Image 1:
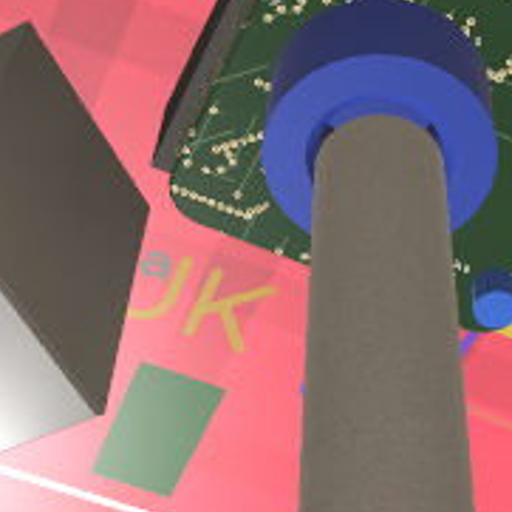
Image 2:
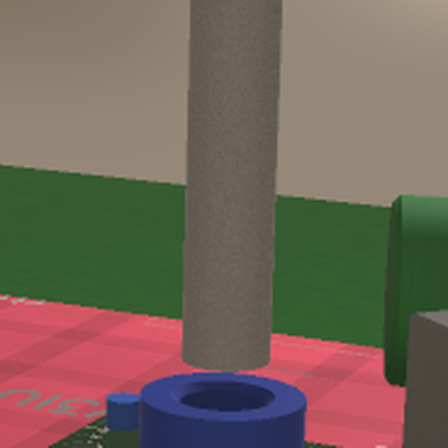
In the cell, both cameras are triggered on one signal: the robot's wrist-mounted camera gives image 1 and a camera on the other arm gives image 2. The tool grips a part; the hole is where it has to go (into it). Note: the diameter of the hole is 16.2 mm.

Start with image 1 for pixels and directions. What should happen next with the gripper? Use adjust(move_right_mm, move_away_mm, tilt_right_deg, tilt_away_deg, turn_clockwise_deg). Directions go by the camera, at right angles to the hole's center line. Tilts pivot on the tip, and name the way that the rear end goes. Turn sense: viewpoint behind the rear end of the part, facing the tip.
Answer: adjust(0.0, 2.9, -1, 2, 0)
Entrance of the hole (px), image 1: (379, 158)
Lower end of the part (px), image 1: (379, 170)
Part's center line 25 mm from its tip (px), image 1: (381, 288)
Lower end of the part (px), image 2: (225, 358)
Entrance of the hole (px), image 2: (223, 395)
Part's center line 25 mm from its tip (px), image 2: (229, 222)
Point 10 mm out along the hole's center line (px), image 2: (225, 342)
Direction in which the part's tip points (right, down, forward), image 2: [-0.03, 0.98, 0.21]
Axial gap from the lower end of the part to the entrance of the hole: 0.78 cm
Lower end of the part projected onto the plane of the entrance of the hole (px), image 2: (224, 400)
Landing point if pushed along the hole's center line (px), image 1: (379, 138)

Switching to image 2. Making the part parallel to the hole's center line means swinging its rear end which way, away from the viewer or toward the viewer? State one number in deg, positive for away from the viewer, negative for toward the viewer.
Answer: 1.7

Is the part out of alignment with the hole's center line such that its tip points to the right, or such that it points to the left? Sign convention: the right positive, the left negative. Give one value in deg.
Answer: 0.5
